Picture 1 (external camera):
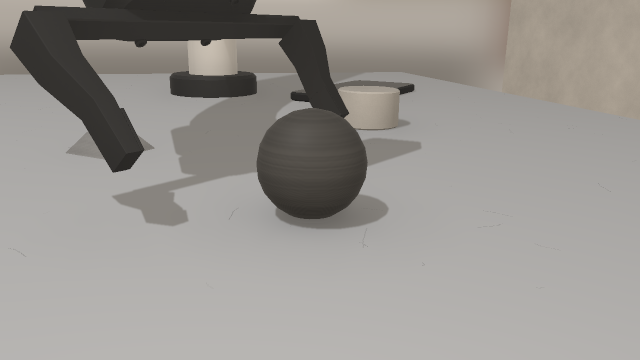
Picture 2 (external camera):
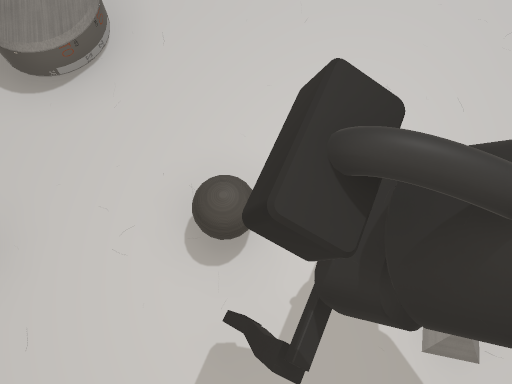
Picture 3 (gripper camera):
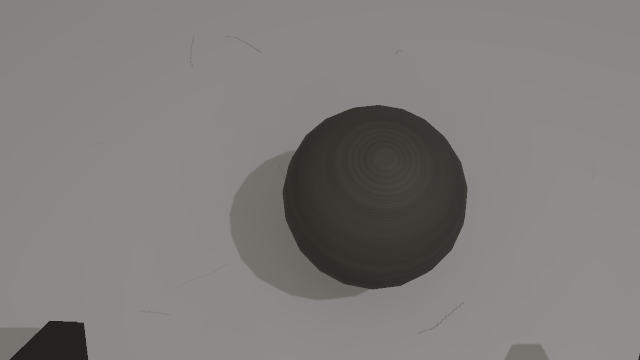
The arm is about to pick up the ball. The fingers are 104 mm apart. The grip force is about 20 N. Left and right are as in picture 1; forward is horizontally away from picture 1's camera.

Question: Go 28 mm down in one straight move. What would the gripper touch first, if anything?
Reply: The table
